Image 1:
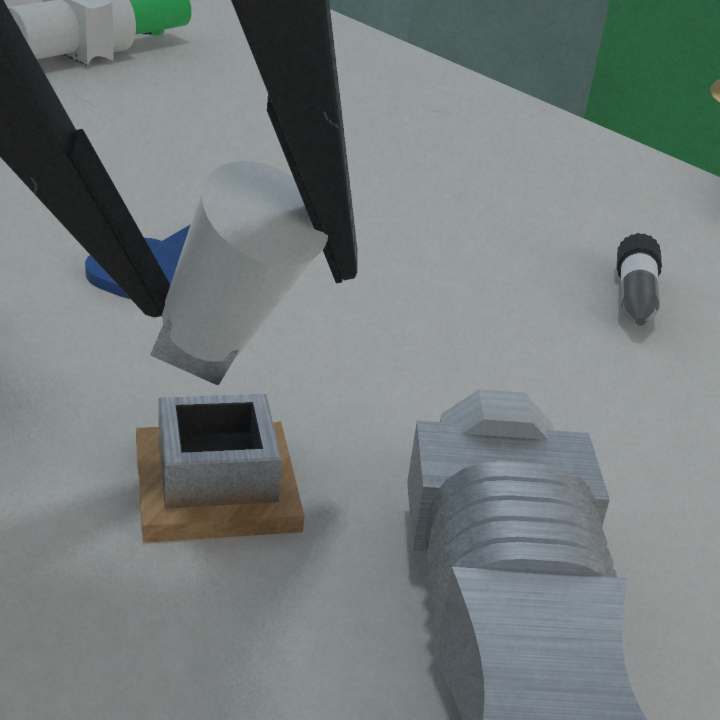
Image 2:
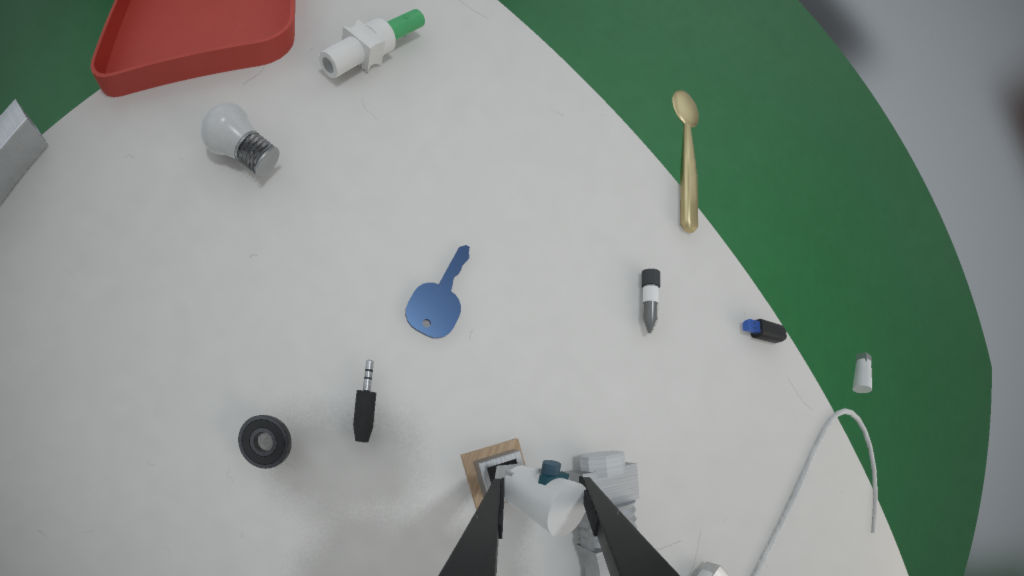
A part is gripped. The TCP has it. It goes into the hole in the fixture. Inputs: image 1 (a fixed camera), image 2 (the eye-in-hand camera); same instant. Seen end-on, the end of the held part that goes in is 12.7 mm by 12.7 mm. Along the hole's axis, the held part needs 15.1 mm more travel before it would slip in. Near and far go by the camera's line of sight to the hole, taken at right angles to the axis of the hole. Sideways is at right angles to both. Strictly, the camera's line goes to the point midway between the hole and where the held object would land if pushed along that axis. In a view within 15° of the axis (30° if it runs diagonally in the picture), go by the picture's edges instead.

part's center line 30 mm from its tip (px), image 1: (255, 232)
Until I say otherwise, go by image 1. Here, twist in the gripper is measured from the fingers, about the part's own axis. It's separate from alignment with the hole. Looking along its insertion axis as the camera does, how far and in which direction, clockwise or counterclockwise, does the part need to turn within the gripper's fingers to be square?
It needs to turn 12° counterclockwise in the fingers.
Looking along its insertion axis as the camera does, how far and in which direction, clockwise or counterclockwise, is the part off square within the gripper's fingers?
It's 12° clockwise off square in the fingers.
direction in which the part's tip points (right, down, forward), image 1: [-0.42, 0.58, 0.70]
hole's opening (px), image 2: (505, 477)
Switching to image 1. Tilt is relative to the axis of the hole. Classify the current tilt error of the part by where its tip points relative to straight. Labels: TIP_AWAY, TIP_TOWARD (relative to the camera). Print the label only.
TIP_AWAY
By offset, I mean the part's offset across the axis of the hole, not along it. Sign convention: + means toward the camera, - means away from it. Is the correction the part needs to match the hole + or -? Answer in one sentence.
The correction is +.
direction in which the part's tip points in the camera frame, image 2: [-0.64, -0.03, 0.77]
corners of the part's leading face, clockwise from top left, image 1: (172, 308), (234, 336), (216, 385), (151, 355)
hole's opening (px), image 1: (218, 426)
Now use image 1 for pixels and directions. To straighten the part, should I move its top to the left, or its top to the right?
Top to the left
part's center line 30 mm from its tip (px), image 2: (559, 505)
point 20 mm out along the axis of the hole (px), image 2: (522, 484)
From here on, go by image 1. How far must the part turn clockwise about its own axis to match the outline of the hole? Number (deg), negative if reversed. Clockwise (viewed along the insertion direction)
-18
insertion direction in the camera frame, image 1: [-0.10, 0.84, 0.54]
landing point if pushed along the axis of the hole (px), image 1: (192, 416)
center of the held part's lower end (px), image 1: (193, 346)
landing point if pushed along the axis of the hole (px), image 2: (494, 474)
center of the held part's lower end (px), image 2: (506, 478)
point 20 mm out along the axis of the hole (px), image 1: (222, 331)
